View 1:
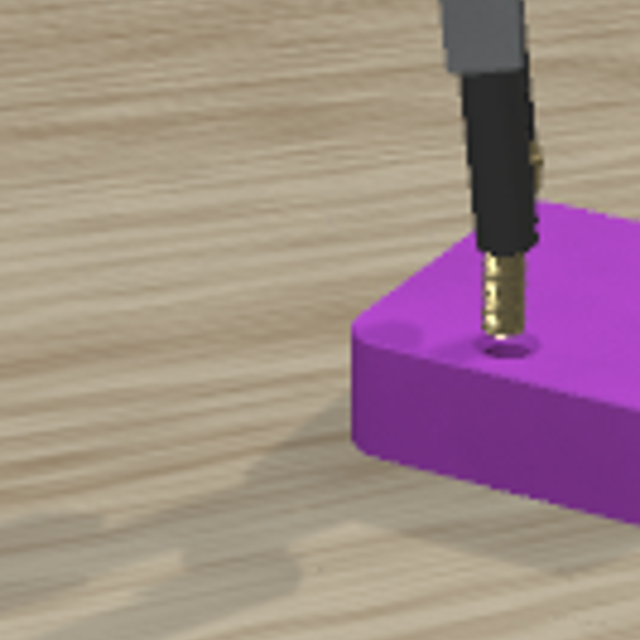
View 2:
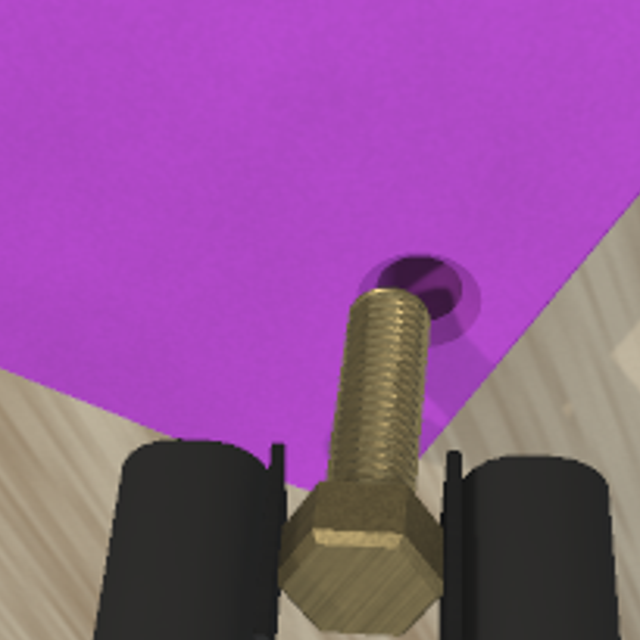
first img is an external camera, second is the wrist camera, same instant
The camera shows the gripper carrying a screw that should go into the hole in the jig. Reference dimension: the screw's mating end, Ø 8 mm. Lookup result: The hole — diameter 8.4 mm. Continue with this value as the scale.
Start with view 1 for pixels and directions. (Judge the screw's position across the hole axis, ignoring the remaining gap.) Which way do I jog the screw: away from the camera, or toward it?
toward
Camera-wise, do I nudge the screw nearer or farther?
nearer
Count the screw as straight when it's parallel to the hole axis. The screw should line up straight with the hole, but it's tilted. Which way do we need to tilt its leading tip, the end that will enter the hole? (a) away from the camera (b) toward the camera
a
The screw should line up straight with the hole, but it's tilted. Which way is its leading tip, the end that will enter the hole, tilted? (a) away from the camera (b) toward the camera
b
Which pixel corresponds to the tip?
(503, 330)
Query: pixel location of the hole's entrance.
(507, 344)
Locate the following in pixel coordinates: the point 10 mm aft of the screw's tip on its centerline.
(504, 278)
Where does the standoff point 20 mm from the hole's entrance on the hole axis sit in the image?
(509, 241)
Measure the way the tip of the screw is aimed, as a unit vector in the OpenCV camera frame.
[-0.06, 0.93, 0.37]
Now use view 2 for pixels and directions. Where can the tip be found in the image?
(389, 316)
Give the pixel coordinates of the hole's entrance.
(419, 301)
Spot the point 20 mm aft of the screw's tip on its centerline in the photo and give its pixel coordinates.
(373, 464)
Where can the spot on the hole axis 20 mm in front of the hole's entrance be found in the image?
(416, 448)
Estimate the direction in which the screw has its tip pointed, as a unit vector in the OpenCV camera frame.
[0.09, -0.65, 0.75]
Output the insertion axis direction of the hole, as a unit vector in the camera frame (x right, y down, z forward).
[0.04, -0.66, 0.75]
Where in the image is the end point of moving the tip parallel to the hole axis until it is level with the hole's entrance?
(390, 306)
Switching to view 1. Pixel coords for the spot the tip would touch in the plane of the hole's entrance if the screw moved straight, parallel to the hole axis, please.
(503, 337)
